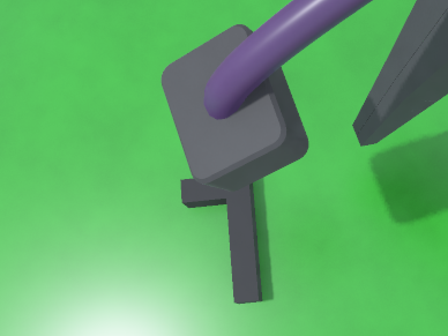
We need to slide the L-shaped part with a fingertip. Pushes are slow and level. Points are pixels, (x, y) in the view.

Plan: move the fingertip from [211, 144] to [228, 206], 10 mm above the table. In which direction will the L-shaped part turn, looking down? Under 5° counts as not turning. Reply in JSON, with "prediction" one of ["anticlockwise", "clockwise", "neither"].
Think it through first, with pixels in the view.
In the view, it goes mostly down.
The center of mass is at [233, 226].
The push's line passes through the center of mass.
Pushing down, through the center of mass, slides it with almost no turn.
Answer: {"prediction": "neither"}
